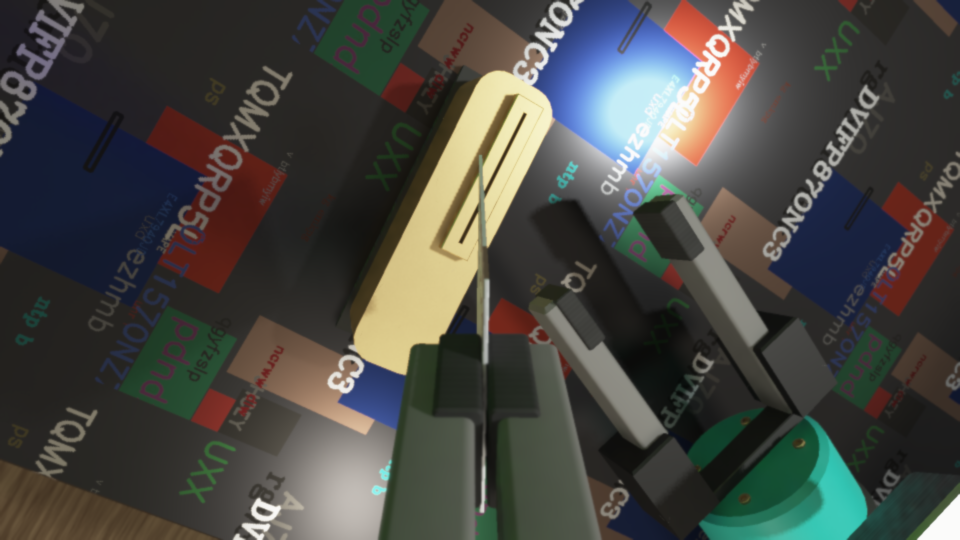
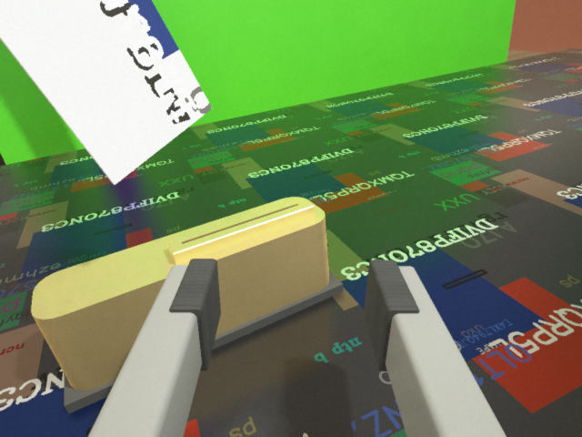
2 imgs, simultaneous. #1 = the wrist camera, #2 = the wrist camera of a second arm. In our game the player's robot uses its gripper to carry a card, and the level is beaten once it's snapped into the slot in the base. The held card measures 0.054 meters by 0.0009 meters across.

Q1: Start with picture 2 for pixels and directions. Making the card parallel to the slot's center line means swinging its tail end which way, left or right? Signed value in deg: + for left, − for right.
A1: -18.7

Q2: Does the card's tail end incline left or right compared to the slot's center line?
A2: left

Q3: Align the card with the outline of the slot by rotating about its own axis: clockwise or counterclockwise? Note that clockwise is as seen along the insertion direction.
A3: clockwise

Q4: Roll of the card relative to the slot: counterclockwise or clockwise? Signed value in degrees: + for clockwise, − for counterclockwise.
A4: -28.5

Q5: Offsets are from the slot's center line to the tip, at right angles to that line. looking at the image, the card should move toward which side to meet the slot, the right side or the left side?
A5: the right side
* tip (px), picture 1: [479, 239]
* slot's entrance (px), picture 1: [492, 178]
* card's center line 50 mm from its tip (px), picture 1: [481, 315]
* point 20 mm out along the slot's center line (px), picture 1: [507, 181]
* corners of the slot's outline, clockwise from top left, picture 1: [522, 113], [526, 115], [462, 243], [458, 241]
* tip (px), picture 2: [168, 142]
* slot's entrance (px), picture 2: [243, 222]
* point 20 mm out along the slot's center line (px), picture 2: [235, 180]
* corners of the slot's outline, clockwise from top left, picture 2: [182, 241], [296, 203], [298, 205], [183, 243]
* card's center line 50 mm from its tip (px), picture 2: [79, 6]
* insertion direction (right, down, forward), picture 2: [0.10, 0.87, 0.48]
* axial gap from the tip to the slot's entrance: 40 mm
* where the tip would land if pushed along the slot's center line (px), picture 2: [191, 232]
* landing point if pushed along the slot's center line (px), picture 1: [453, 223]

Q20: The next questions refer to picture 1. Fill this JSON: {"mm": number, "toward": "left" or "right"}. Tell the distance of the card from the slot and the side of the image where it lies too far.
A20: {"mm": 15, "toward": "left"}

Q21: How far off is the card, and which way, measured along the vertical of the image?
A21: 17 mm toward the bottom
